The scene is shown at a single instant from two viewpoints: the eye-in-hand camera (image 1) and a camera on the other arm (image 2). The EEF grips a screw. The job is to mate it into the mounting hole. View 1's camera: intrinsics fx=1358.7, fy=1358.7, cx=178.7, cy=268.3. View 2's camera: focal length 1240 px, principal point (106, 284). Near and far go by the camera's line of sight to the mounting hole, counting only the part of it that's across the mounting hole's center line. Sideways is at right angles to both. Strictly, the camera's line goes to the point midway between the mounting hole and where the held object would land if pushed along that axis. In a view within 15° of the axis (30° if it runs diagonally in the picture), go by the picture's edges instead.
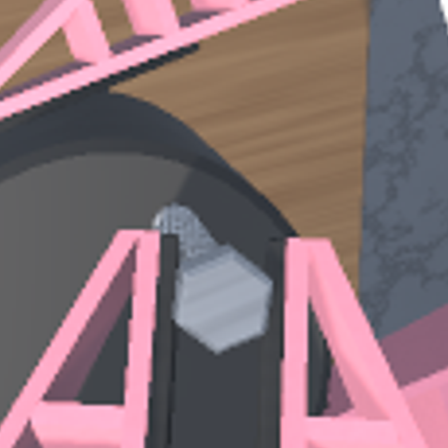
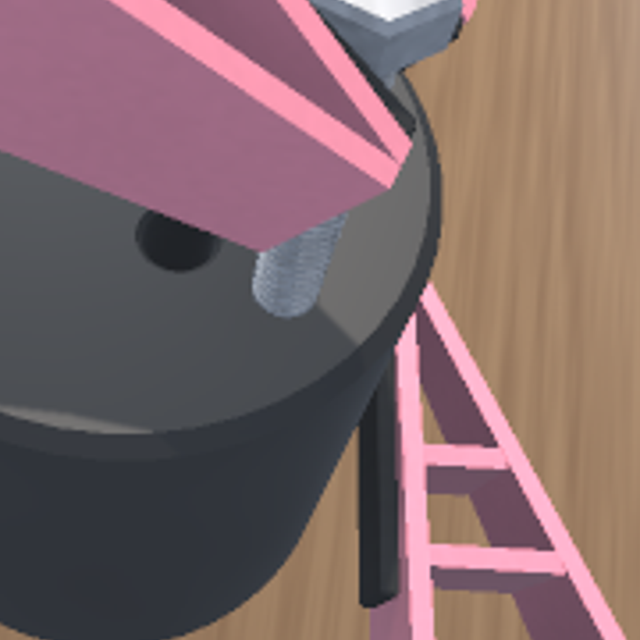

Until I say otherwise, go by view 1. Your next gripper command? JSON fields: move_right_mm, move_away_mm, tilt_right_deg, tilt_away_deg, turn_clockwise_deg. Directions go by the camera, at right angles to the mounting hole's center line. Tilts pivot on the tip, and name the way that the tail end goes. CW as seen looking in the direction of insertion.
{"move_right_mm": -4.2, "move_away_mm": 5.6, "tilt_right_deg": 0, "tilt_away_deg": 0, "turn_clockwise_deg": 0}
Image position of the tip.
(174, 226)
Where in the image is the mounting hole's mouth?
(162, 304)
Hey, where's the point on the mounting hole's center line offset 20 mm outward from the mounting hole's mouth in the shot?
(196, 374)
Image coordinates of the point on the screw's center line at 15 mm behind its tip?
(201, 266)
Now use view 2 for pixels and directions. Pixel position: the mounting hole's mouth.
(178, 236)
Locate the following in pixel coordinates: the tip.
(284, 289)
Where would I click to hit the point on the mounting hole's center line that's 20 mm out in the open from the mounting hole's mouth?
(212, 1)
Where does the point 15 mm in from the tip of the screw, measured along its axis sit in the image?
(331, 131)
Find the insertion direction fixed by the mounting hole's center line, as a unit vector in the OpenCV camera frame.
[-0.03, 0.50, 0.86]
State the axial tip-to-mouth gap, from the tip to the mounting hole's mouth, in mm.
0
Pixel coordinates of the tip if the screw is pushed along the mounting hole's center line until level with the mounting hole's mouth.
(283, 292)
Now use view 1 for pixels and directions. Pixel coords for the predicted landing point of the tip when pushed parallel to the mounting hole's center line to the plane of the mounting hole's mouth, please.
(174, 225)
